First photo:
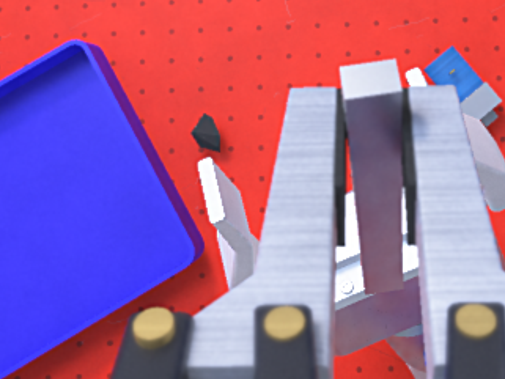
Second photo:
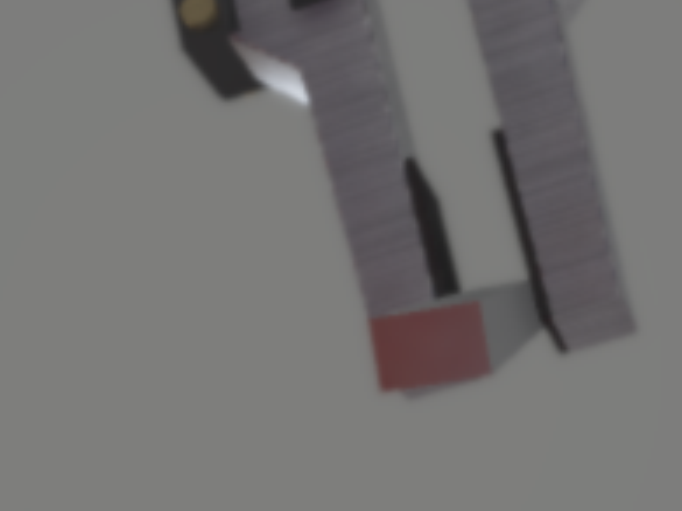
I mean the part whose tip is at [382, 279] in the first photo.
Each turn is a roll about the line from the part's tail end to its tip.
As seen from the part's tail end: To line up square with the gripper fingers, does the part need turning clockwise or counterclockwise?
Clockwise
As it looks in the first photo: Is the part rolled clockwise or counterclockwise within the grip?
Counterclockwise
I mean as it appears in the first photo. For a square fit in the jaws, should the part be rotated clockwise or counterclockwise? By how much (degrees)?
7.7° clockwise
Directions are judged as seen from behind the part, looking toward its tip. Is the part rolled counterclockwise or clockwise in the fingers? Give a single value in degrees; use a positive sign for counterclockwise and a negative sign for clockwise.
7.7
